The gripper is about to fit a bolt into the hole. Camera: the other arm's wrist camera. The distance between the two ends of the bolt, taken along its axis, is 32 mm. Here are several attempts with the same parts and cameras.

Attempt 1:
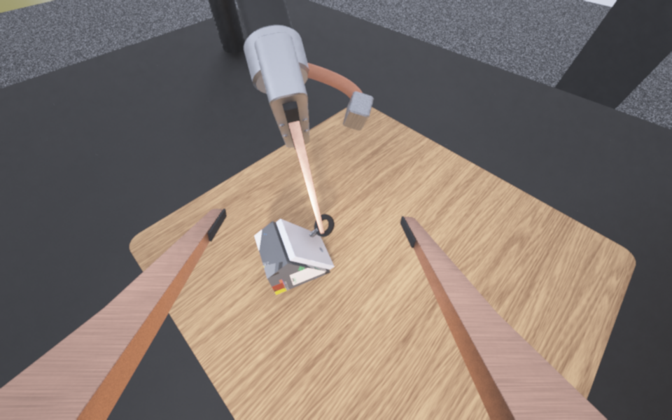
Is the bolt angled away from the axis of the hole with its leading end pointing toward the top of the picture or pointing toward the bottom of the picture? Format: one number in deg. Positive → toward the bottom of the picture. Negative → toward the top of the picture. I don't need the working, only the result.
0
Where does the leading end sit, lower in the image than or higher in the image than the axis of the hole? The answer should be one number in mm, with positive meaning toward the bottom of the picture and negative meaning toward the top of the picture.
-18.8
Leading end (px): (310, 235)
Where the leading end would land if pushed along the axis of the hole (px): (310, 235)

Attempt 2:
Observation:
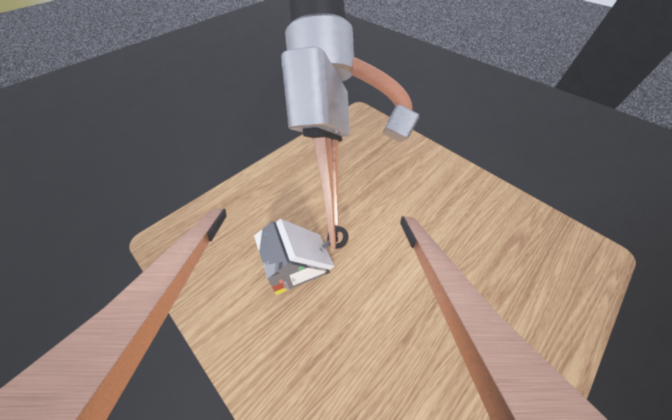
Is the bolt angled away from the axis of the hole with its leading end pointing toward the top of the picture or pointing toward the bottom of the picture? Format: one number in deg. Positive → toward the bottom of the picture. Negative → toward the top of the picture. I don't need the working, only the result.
-3
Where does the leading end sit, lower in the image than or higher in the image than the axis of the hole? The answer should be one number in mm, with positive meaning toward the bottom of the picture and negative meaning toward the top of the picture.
-1.2
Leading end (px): (322, 247)
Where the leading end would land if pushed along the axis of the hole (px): (320, 248)

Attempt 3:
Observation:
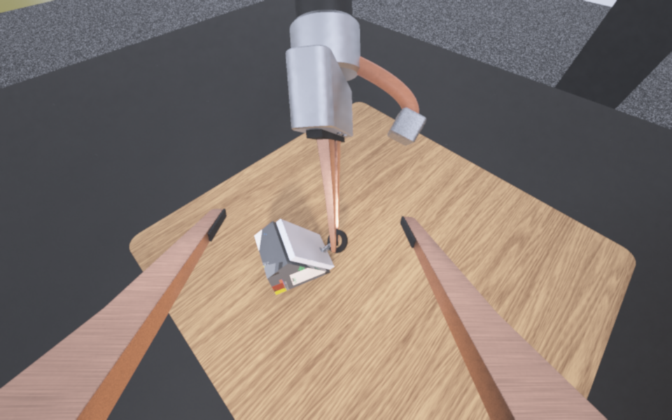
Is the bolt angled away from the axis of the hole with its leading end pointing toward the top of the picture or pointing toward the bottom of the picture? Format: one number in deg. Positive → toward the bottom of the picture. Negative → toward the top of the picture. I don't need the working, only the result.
-1
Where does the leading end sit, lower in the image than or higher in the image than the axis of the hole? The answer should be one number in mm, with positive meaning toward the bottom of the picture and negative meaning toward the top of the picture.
2.4
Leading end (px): (323, 250)
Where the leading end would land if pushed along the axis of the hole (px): (321, 252)

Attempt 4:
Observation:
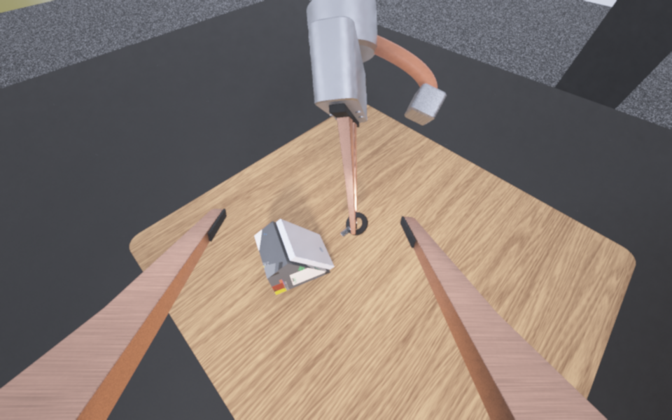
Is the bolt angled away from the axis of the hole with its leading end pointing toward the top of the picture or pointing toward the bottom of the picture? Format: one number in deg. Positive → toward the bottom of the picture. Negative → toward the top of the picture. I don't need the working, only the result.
0
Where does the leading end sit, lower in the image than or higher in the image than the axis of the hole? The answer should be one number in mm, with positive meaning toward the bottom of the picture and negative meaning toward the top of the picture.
0.0
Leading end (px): (342, 234)
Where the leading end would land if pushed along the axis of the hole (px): (321, 249)

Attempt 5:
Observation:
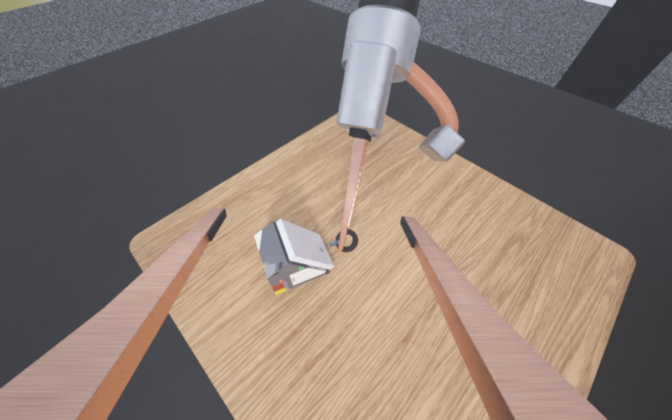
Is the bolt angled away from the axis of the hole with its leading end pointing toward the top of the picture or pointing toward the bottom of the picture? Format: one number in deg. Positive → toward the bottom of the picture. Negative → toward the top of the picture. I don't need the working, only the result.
-22
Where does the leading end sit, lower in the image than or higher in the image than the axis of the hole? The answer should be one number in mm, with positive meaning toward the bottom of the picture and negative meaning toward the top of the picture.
0.5
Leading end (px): (329, 244)
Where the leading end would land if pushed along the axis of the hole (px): (320, 251)
